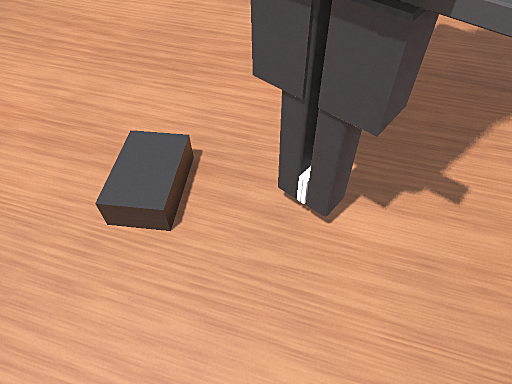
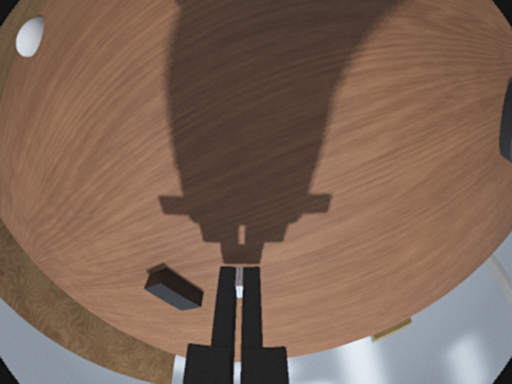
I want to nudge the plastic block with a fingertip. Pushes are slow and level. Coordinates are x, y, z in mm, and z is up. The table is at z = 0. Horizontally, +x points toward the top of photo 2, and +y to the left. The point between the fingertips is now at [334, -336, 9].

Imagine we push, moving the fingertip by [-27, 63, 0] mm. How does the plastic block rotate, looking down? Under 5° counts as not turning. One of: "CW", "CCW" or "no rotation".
CCW
